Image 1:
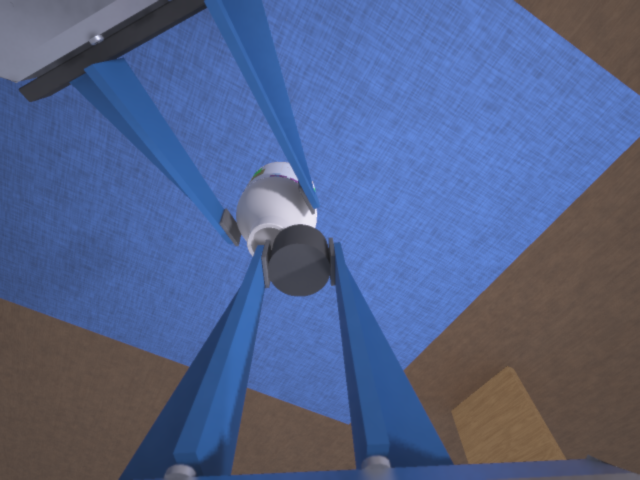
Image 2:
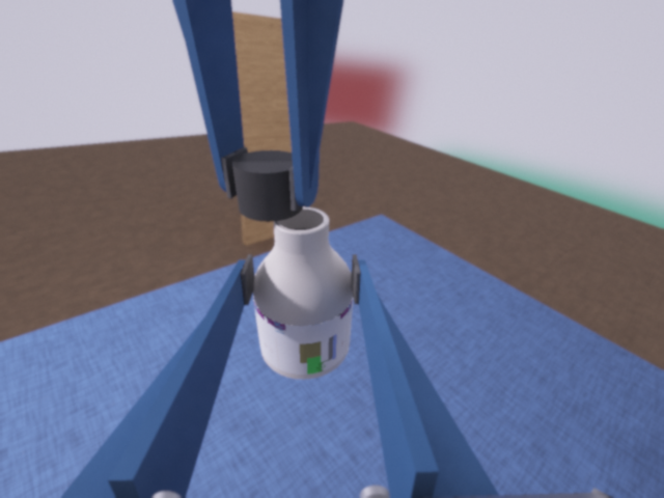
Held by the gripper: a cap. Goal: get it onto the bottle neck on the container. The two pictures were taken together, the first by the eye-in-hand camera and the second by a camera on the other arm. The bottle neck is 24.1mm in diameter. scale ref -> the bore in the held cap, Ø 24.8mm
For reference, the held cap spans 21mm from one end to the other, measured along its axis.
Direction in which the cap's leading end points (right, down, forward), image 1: [-0.03, -0.45, 0.89]
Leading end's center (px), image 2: (271, 206)
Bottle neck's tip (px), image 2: (301, 219)
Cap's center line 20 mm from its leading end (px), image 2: (267, 163)
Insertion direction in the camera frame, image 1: [-0.03, -0.45, 0.89]
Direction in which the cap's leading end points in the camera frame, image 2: [-0.02, 0.83, 0.55]
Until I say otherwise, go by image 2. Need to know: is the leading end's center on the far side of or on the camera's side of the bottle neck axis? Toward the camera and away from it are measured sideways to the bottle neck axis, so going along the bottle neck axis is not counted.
Far side
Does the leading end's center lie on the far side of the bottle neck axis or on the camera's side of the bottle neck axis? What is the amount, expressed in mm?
Far side, 9.4 mm
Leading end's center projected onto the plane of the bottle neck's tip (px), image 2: (271, 210)
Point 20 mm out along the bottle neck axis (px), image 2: (299, 175)
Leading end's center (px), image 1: (300, 249)
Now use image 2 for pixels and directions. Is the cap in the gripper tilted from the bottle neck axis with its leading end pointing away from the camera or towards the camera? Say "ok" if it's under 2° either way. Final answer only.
ok
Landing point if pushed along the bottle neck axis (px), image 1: (300, 247)
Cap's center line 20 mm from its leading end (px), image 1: (299, 269)
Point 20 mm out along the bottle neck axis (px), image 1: (265, 264)
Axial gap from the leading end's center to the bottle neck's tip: 1.9 mm
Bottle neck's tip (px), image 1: (270, 244)
